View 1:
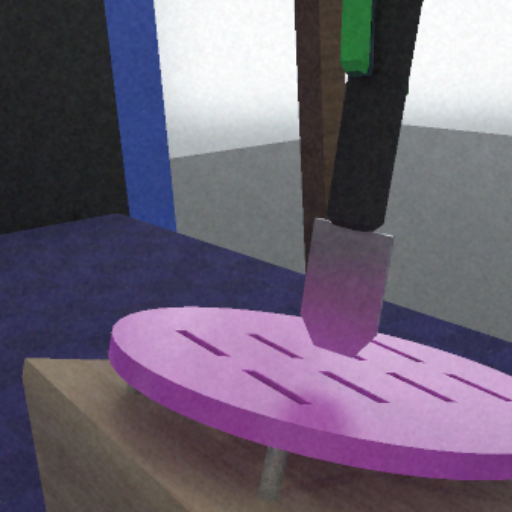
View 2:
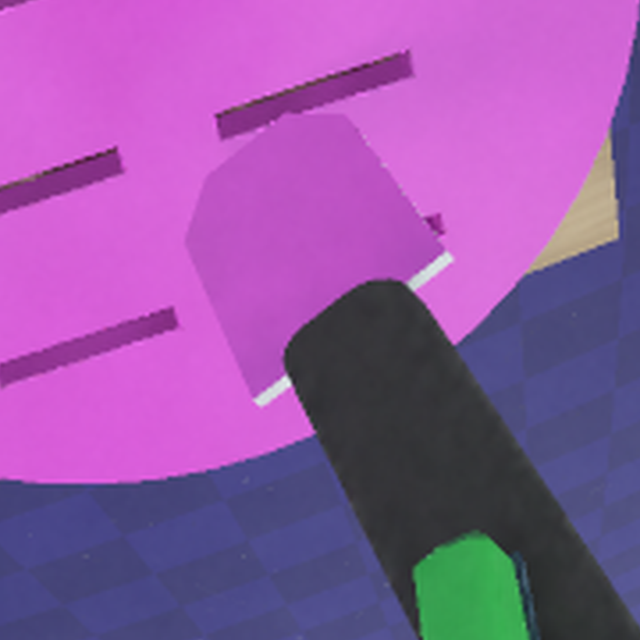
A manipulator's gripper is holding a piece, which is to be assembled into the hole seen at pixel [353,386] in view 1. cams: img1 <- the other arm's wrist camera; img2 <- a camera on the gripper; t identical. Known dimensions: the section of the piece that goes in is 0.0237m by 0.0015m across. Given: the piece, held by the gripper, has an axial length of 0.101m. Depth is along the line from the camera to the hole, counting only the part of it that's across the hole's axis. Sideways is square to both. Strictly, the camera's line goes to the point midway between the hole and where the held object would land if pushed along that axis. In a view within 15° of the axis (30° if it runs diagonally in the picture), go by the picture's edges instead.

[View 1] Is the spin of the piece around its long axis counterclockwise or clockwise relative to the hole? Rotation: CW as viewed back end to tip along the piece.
Counterclockwise
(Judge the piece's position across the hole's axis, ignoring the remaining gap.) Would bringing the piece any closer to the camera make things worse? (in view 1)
No
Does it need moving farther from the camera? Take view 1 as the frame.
No.
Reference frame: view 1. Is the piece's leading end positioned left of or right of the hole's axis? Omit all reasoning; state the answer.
Left
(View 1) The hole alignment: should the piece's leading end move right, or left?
Right
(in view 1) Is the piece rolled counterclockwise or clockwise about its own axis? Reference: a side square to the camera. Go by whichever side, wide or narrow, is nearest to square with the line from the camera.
Clockwise
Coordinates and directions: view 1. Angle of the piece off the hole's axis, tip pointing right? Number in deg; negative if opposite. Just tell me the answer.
3
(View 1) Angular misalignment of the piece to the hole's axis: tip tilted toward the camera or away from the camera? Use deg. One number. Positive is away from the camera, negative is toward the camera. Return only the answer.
6
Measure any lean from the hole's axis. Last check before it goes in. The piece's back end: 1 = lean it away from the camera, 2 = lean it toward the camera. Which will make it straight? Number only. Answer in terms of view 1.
1
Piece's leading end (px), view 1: (333, 351)
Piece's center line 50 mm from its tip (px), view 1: (363, 171)
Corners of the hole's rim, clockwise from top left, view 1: (319, 371), (329, 371), (389, 402), (379, 402)
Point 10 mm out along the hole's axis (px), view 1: (360, 351)
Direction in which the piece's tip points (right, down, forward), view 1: [-0.15, 0.95, 0.28]
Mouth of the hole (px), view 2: (316, 95)
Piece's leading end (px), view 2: (246, 147)
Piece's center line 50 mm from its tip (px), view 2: (413, 436)
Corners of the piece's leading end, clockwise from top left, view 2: (205, 177), (285, 112), (288, 116), (208, 180)
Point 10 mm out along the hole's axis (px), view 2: (339, 129)
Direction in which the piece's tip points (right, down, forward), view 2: [-0.29, -0.50, 0.82]
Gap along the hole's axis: 0.007 m
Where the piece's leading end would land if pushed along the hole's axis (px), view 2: (235, 123)
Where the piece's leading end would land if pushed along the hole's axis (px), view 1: (328, 374)
